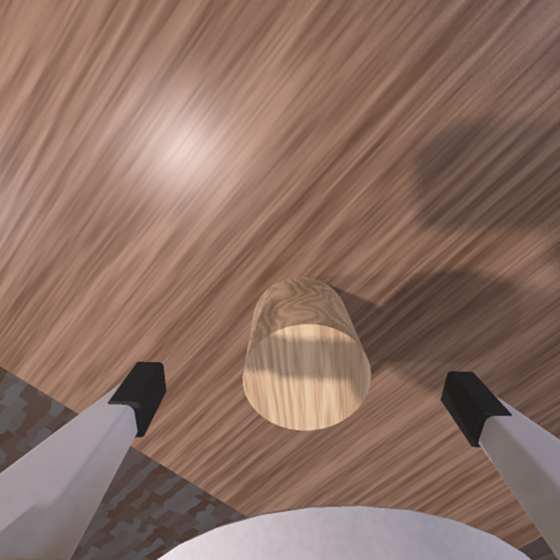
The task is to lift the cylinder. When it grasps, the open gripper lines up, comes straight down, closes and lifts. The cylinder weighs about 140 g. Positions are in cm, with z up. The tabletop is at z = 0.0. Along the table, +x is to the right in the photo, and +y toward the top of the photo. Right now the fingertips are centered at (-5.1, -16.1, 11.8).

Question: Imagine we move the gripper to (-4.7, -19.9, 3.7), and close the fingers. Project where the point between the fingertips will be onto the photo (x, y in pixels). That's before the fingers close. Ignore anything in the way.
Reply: (301, 346)

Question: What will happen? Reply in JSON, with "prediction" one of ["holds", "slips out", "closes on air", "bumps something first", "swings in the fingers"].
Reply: {"prediction": "holds"}
